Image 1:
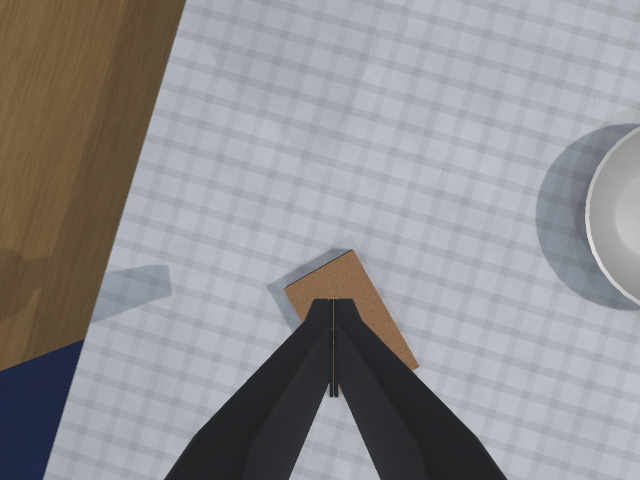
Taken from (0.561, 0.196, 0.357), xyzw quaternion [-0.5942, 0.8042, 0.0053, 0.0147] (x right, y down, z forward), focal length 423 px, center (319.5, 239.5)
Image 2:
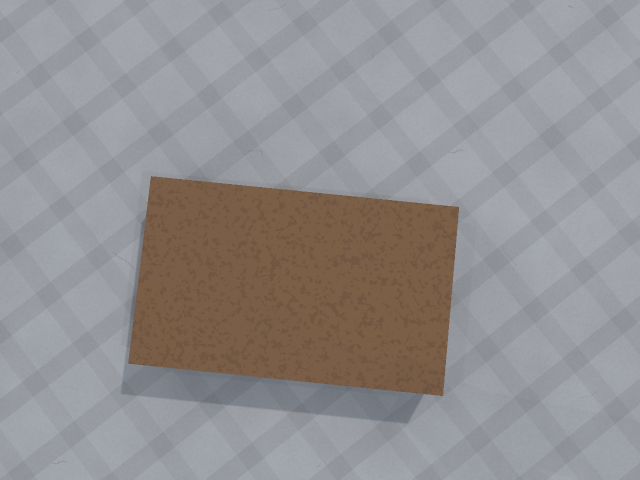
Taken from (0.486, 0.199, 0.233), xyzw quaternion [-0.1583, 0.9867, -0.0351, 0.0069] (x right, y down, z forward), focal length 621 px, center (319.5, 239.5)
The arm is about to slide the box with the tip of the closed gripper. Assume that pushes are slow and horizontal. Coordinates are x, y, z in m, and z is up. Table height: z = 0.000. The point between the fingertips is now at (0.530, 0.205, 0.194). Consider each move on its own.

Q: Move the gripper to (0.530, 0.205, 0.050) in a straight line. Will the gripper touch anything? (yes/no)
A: no

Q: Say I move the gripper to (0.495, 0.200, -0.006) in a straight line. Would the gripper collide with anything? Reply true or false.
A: true

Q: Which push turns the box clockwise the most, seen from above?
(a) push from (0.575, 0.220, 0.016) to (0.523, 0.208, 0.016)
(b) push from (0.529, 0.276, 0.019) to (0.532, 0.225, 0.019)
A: (b)

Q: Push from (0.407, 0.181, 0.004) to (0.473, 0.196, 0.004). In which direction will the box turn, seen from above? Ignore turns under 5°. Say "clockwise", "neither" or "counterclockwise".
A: neither

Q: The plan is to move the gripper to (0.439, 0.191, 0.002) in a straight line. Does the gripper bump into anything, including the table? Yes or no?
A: Yes

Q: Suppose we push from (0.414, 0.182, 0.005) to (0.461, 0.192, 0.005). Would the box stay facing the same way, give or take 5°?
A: Yes

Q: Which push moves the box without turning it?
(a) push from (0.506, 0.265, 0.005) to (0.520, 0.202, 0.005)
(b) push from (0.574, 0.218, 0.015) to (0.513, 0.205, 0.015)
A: (b)

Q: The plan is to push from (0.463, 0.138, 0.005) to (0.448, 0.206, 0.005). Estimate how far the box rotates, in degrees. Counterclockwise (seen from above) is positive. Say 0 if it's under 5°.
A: -43

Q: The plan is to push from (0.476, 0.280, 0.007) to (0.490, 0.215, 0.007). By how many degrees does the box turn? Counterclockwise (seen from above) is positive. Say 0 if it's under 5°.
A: 0
